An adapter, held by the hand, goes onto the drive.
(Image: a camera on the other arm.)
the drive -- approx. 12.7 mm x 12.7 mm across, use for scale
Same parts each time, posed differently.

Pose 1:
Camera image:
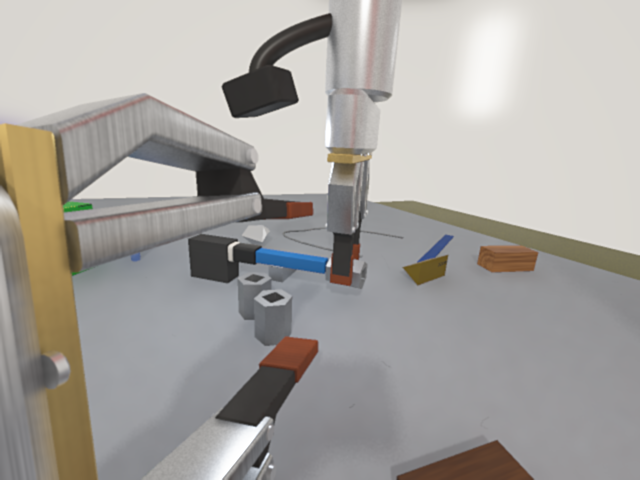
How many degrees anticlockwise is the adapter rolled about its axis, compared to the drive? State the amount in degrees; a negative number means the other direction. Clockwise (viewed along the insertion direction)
1
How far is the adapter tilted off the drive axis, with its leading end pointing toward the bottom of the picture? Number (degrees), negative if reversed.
-3
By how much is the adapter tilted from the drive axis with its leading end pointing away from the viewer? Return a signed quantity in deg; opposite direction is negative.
7
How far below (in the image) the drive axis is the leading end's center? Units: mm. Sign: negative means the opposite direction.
2
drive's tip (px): [326, 265]
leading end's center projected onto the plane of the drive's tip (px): [326, 267]

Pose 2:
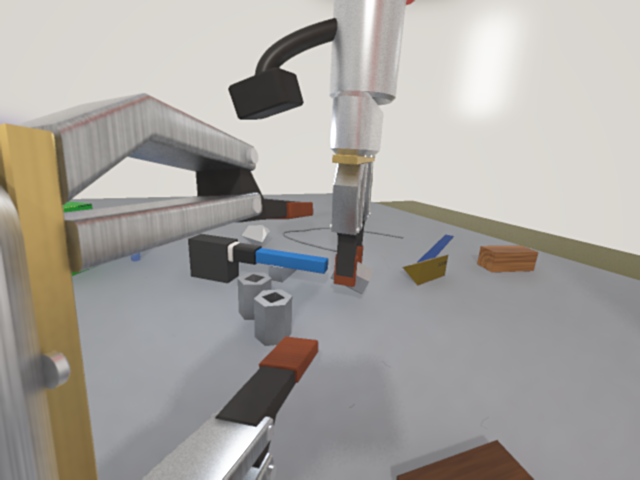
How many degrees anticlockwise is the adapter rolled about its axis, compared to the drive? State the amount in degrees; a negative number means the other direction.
0
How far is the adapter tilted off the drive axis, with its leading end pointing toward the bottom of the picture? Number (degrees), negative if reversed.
-18
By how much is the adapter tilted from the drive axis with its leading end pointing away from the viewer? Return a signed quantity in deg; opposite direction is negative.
-11
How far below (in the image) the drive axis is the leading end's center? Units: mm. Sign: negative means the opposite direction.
-1
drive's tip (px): [326, 265]
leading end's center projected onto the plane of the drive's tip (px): [326, 264]

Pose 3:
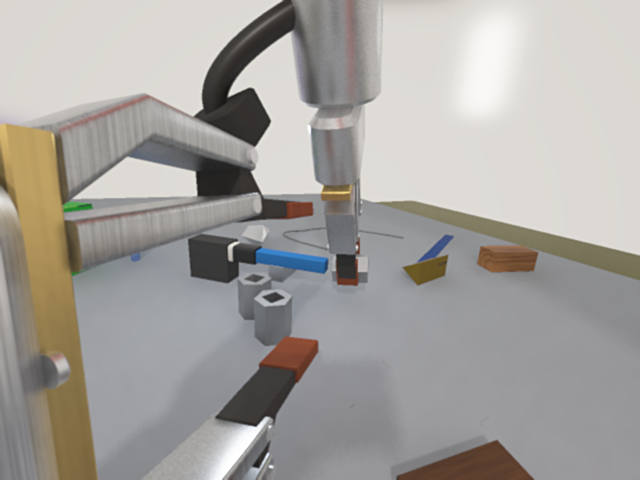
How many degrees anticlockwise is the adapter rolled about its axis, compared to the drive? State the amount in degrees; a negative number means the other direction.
22
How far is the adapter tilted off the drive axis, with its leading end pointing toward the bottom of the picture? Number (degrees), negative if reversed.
7
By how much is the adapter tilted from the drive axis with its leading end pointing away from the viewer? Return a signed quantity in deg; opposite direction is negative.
-4
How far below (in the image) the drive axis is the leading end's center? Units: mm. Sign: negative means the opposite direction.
0
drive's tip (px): [326, 265]
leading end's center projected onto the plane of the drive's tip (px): [327, 266]

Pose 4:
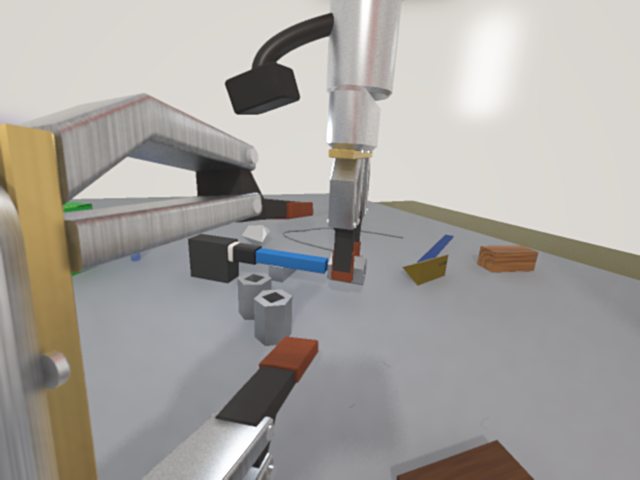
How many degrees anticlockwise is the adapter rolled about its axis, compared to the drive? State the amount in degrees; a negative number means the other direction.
0
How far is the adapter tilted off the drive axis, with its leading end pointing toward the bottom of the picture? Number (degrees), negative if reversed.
0
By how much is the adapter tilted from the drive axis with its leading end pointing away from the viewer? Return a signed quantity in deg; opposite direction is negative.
0
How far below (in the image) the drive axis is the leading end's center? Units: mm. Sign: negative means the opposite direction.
0
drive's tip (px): [326, 265]
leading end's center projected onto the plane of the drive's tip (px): [326, 265]

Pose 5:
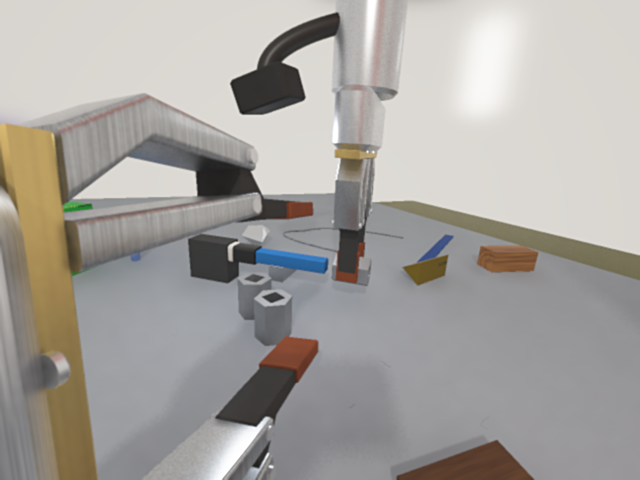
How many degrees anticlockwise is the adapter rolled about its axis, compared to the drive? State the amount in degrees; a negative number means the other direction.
0
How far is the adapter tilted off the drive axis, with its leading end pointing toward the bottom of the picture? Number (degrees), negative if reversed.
0
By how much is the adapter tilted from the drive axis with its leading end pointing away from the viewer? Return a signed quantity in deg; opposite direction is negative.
0
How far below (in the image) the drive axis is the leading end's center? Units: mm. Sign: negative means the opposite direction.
0
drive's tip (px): [326, 265]
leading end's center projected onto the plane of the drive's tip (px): [326, 265]

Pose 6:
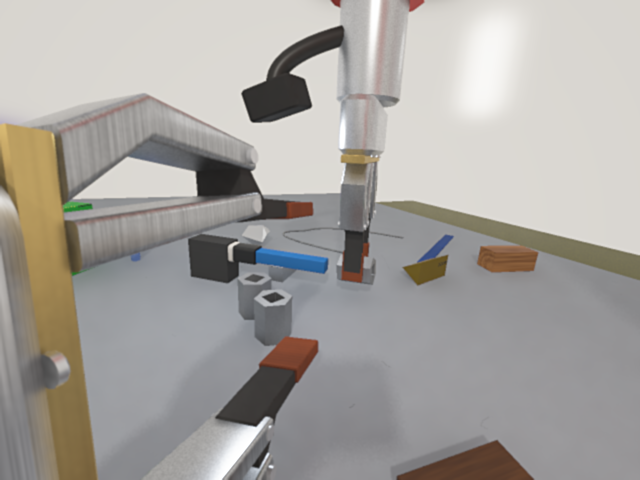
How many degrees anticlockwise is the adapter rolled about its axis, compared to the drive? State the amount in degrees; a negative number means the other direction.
0
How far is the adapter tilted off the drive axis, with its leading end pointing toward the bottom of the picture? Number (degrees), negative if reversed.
2
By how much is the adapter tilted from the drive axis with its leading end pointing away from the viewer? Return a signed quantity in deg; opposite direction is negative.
8
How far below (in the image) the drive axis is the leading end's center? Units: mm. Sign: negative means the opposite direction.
-1
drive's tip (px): [326, 265]
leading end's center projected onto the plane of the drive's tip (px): [330, 265]

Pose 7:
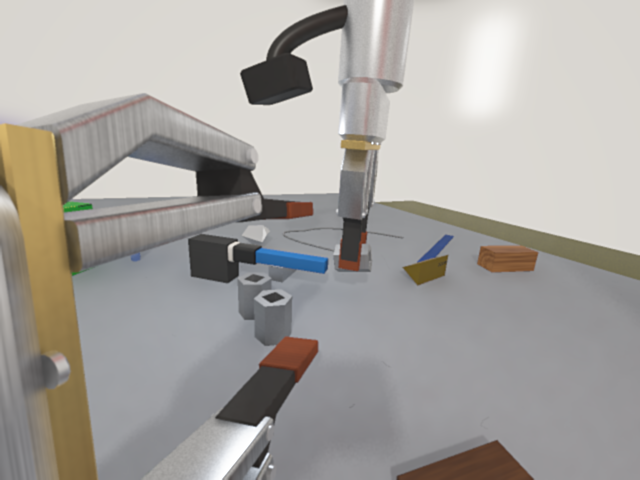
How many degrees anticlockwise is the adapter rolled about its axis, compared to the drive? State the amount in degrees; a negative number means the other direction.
-2
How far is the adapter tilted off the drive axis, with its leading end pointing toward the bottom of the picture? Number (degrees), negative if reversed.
9
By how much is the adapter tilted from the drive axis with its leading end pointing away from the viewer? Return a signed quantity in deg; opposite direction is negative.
4
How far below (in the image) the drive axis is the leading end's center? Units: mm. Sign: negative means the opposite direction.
-9
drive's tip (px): [326, 265]
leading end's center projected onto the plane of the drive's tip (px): [330, 257]

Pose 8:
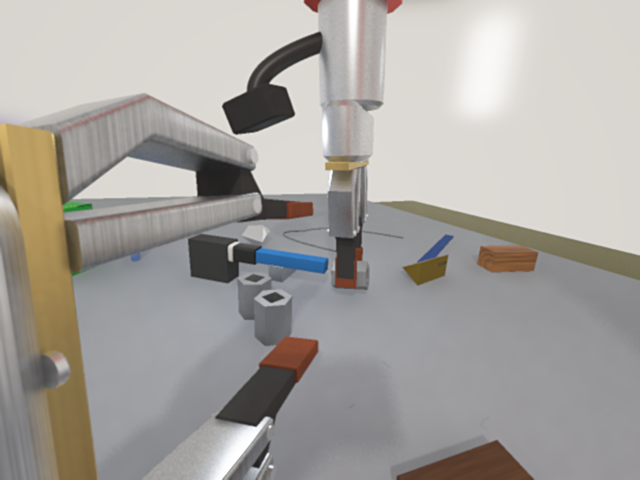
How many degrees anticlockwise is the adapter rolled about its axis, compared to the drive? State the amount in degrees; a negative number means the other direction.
-7
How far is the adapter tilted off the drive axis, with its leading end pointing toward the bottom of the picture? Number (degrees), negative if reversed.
7
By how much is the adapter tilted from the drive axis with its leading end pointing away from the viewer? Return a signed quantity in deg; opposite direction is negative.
3
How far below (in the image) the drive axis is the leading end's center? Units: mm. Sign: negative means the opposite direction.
7
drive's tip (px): [326, 265]
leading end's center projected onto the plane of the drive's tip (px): [327, 273]
